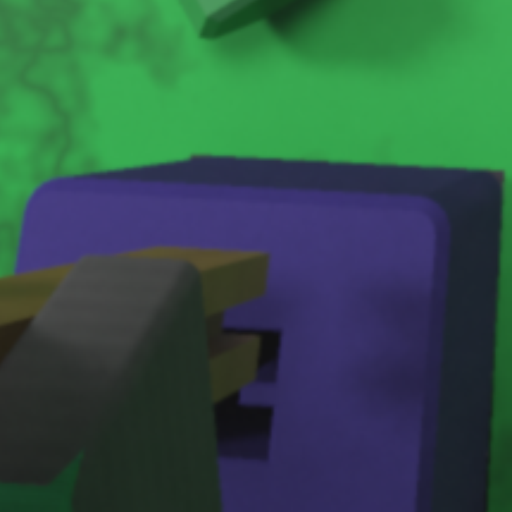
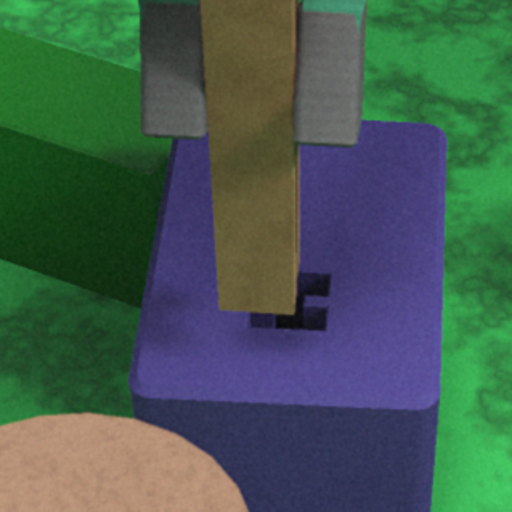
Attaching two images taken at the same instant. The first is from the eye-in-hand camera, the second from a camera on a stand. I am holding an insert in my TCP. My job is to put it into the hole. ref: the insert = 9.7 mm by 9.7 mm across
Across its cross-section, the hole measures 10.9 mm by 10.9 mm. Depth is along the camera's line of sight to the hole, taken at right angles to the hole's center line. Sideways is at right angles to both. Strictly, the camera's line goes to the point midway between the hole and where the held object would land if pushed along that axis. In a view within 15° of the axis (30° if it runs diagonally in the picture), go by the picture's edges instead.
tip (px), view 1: (206, 311)
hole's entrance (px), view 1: (217, 392)
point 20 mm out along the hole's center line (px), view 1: (121, 458)
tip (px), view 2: (259, 283)
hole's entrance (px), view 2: (288, 298)
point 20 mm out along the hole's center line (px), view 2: (285, 199)
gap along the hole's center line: 13.3 mm
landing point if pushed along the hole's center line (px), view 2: (262, 348)
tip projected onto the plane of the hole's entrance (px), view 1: (258, 285)
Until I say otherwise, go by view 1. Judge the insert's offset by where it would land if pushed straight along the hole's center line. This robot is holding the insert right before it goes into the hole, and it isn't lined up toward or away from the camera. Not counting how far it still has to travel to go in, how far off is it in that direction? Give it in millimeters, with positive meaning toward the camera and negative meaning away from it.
+7.4 mm
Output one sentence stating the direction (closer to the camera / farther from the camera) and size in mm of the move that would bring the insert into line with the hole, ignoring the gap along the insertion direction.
Move it 7.4 mm farther from the camera.
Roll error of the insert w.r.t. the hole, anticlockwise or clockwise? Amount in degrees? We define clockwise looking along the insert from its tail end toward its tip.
0°
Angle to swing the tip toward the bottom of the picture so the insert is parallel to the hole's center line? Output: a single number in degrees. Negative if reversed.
-3
